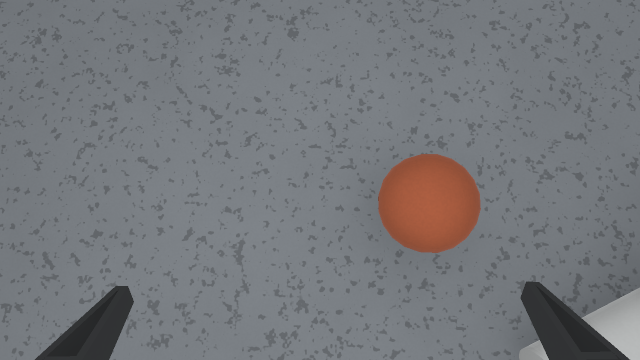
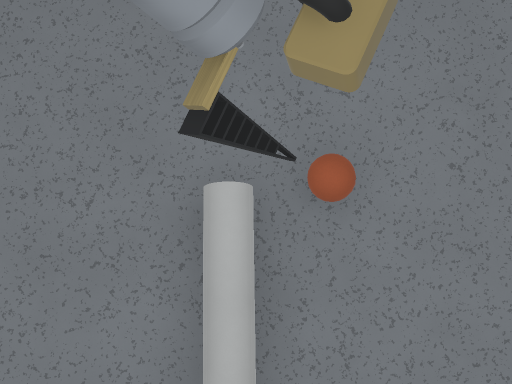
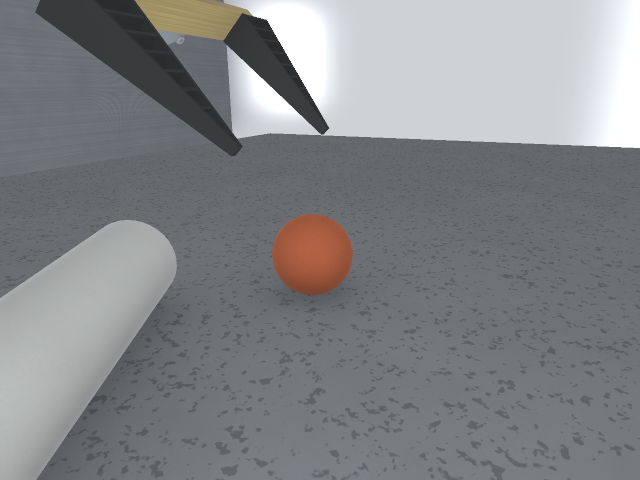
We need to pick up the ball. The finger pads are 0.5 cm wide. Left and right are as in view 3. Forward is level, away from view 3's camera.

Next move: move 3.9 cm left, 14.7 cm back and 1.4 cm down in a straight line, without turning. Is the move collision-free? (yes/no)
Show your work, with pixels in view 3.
Path of the gripper's tip: [289, 139] to [22, 304]
Height above the table: 6.0 cm to 4.6 cm
Nothing is in the way.
Answer: yes
